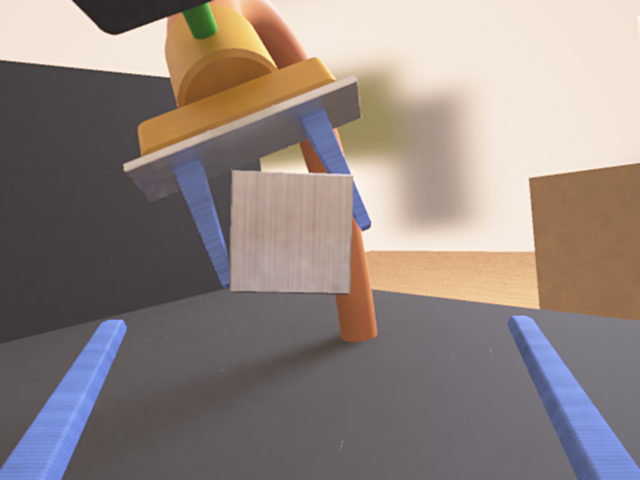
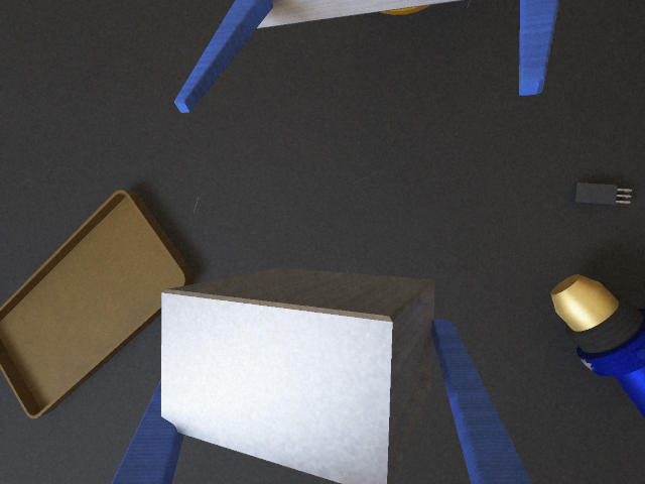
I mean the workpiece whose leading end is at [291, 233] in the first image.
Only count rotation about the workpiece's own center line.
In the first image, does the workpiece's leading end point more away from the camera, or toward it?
Toward
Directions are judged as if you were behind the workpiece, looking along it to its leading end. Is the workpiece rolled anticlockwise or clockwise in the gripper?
Anticlockwise
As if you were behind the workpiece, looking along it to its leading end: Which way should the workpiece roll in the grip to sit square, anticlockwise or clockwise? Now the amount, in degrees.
24.2° clockwise
